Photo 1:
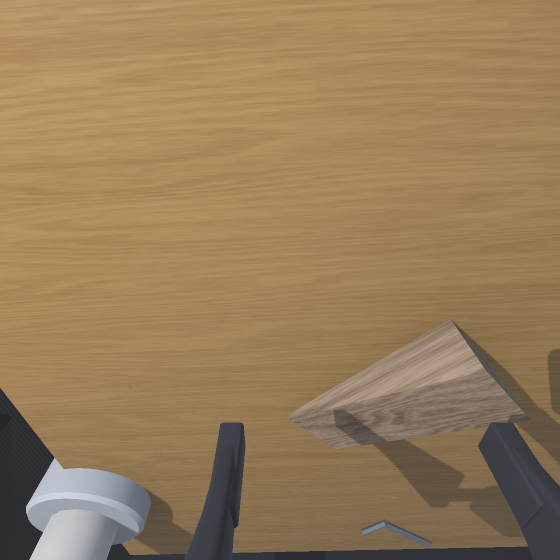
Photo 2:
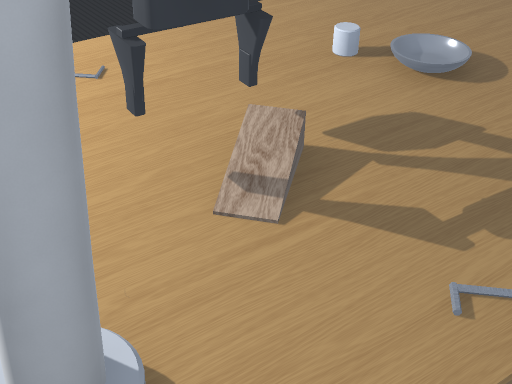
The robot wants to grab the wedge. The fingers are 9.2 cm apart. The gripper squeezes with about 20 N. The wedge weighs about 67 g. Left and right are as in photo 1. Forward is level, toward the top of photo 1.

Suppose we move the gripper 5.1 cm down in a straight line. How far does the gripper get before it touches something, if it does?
About 2.6 cm
